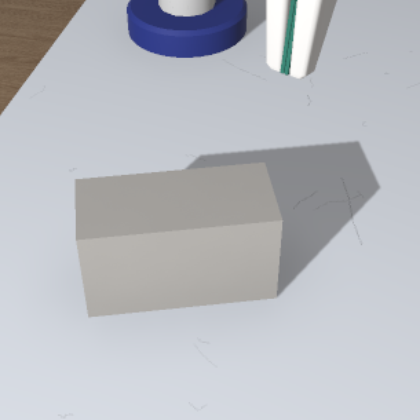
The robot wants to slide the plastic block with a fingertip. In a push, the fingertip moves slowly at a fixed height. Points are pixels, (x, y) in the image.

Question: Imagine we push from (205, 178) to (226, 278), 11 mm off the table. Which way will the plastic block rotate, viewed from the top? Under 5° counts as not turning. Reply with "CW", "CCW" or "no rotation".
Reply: CW
